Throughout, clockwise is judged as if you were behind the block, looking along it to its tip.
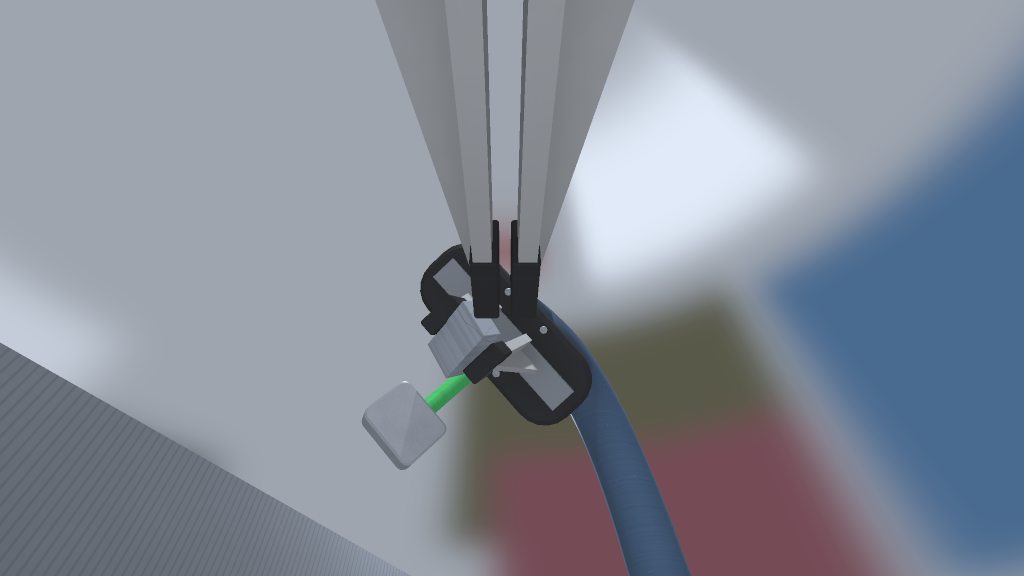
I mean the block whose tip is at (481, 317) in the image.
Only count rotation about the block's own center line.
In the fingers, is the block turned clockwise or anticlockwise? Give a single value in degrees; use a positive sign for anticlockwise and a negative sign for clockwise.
18
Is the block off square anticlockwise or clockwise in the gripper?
anticlockwise
